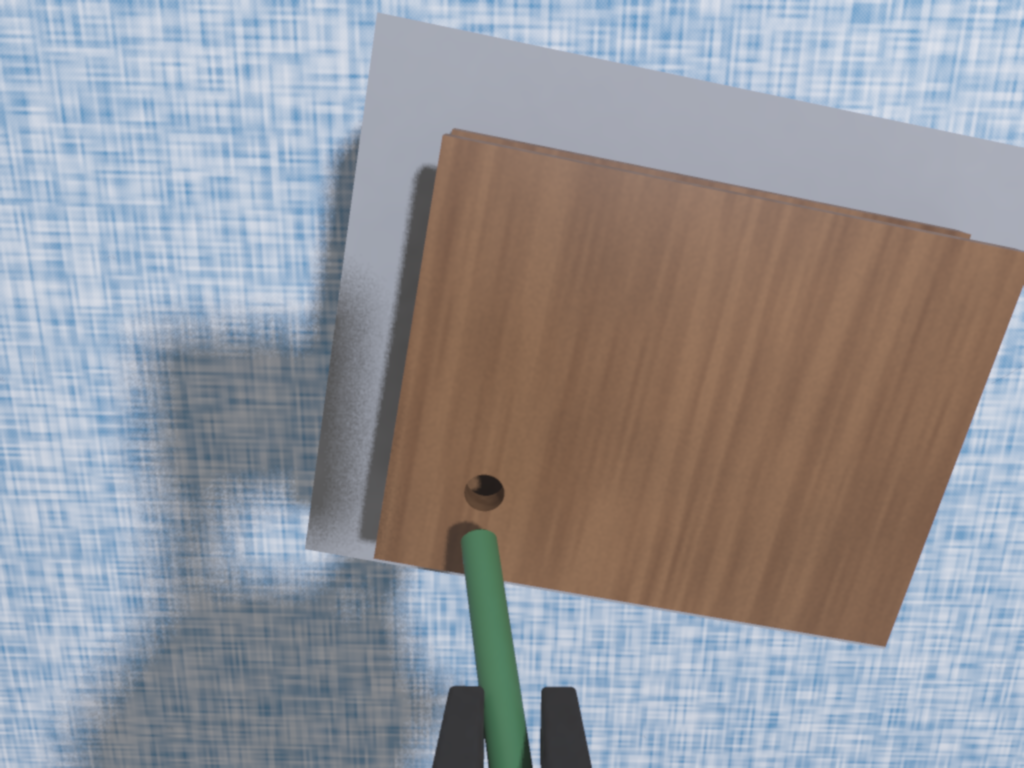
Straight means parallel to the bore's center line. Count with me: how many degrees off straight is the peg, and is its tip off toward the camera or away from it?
26 degrees, toward the camera.

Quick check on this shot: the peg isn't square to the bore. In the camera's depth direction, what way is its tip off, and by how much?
Toward the camera, 26°

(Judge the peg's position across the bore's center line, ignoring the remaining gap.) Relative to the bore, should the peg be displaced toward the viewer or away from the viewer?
Toward the viewer

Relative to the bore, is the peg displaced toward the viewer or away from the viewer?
Away from the viewer

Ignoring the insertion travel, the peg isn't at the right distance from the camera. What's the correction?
Bring it closer to the camera.

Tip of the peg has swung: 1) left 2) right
1

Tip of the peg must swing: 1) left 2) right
2
